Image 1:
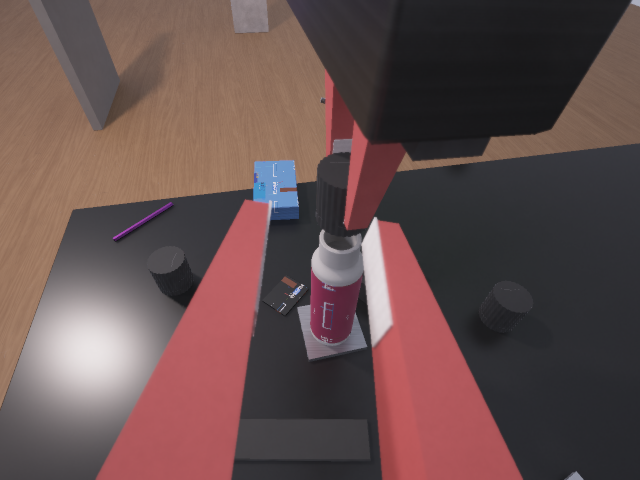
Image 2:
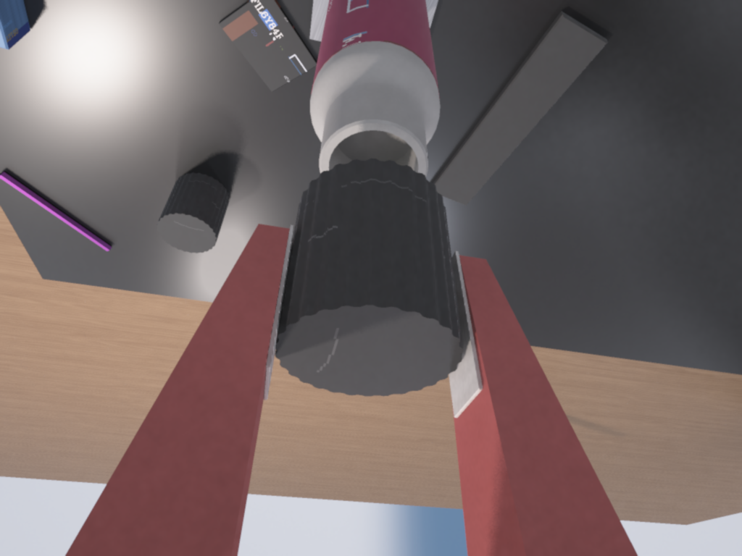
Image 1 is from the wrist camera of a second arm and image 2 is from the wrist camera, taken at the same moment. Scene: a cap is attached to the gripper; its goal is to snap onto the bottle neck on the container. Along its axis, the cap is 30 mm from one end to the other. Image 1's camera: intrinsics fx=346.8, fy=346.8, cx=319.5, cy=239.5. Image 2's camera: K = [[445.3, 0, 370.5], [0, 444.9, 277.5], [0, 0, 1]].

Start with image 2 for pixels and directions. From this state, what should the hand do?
It's lined up and straight, so push it straight on.
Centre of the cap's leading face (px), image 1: [342, 217]
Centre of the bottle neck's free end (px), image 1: [340, 237]
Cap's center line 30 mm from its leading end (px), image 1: [348, 170]
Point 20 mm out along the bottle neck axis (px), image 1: [343, 210]
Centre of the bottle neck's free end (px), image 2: [373, 169]
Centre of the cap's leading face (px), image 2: [371, 219]
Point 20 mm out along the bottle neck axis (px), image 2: [371, 236]
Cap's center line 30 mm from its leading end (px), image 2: [368, 356]
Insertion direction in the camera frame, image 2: [0.02, -0.78, 0.62]
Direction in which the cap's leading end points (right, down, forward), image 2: [0.02, -0.79, 0.62]
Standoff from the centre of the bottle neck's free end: 15.3 mm
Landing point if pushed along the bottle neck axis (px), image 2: [373, 169]
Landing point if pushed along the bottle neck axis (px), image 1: [340, 237]
